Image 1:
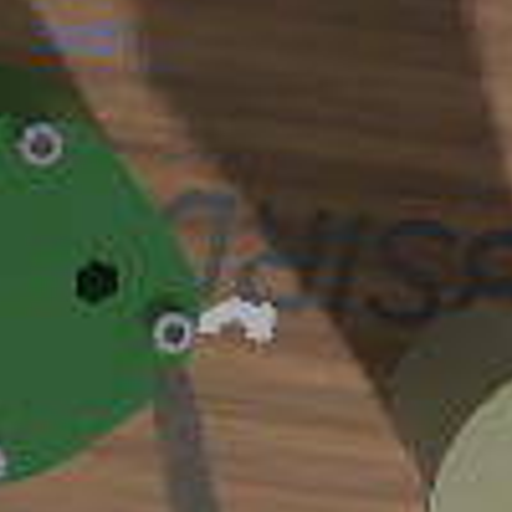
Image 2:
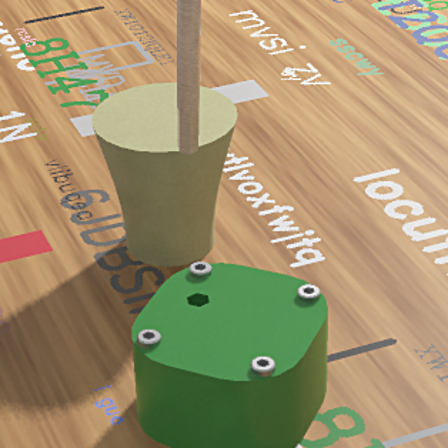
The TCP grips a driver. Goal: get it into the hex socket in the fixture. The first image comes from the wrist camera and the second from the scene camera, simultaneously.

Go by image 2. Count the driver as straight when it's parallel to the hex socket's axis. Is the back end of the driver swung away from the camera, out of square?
No

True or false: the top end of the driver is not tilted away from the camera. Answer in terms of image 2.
True

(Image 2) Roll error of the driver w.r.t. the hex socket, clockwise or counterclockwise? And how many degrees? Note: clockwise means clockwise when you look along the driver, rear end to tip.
Unclear from this view: probably between 17.0 degrees clockwise and 12.0 degrees counterclockwise. I'd look again from closer, or from another side.

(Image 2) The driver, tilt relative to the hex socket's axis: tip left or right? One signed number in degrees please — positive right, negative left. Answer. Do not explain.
-2.2

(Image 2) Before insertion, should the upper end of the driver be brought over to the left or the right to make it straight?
left

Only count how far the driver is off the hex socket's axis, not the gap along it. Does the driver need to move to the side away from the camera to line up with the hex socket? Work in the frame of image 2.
Yes
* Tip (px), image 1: [170, 384]
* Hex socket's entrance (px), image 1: [96, 282]
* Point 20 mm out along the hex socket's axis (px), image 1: [140, 345]
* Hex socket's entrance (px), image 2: [198, 299]
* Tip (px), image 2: [187, 148]
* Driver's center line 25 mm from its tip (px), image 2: [188, 37]
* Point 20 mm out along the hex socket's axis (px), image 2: [194, 213]
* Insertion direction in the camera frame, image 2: [0.06, 0.86, 0.52]
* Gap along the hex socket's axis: 34.9 mm
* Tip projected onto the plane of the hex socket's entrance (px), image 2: [194, 303]
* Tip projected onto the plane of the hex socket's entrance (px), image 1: [91, 269]

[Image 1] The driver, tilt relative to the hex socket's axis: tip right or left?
Right
